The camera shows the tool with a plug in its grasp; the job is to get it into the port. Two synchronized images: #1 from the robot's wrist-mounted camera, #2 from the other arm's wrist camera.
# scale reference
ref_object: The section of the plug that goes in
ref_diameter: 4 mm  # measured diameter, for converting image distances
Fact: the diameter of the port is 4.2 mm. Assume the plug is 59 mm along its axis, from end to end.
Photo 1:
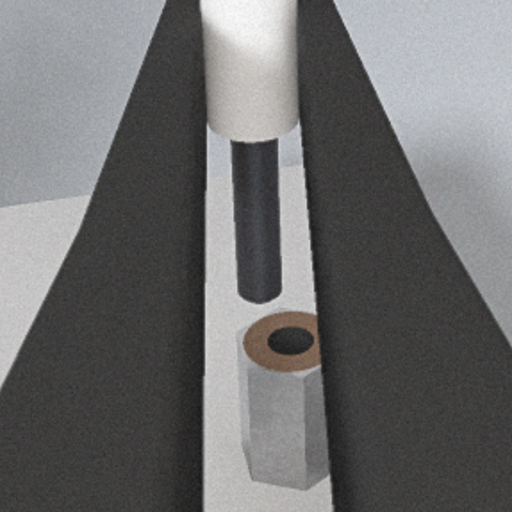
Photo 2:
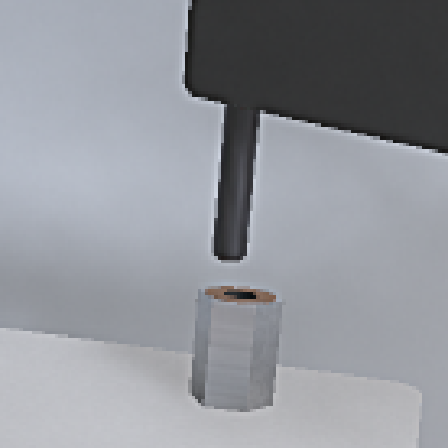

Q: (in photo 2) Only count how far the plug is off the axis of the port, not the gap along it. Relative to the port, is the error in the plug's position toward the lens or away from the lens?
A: Toward the lens
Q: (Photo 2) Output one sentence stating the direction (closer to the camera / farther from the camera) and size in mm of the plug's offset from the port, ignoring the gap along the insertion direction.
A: The plug is 2 mm closer to the camera.
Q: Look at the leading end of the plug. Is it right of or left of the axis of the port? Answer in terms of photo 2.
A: Left
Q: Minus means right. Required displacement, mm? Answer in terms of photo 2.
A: -2 mm
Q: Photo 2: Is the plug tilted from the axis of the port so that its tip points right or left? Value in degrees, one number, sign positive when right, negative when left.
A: 0.0
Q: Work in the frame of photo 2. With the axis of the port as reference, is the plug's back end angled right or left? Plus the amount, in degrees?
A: 0.0°
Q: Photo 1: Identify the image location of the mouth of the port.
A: [290, 341]
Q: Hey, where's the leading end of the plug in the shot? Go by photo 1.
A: [260, 294]
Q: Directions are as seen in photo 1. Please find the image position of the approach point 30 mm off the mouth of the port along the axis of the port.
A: [282, 42]
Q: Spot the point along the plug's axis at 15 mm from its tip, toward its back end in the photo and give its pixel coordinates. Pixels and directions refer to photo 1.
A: [254, 149]
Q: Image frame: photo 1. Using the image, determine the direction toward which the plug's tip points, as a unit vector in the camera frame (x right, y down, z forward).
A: [0.00, 0.90, 0.44]
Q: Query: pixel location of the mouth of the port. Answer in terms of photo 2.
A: [240, 295]
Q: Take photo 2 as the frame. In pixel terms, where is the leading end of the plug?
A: [228, 259]
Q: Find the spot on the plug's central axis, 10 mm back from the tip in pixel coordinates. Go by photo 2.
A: [236, 171]
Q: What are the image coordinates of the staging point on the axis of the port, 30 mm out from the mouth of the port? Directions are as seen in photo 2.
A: [266, 25]
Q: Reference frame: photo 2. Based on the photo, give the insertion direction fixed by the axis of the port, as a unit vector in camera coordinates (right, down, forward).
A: [-0.09, 0.93, 0.37]
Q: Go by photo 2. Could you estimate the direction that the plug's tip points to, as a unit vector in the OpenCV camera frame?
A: [-0.09, 0.93, 0.37]
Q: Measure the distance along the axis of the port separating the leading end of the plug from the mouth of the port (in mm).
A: 4
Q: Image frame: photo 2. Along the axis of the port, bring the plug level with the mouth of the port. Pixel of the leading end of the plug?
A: [225, 297]
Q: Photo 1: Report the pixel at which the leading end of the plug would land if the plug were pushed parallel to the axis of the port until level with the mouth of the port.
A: [261, 335]
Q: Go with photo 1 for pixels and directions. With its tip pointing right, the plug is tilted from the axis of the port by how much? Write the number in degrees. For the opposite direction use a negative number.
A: 0.0
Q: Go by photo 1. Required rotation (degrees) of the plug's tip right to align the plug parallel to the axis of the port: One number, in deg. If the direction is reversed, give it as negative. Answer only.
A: 0.0
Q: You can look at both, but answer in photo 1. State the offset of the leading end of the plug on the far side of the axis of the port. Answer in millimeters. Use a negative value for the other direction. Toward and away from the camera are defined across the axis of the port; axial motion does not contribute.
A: 1
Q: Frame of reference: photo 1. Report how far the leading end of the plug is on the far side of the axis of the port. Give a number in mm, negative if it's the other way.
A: 1
